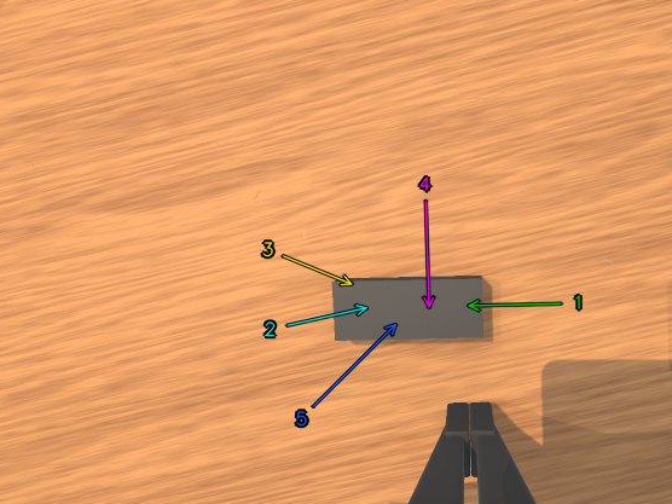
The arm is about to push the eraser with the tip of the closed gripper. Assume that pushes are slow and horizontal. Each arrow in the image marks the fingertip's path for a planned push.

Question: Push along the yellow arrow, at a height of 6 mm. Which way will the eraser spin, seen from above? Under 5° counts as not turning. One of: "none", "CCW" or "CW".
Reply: none
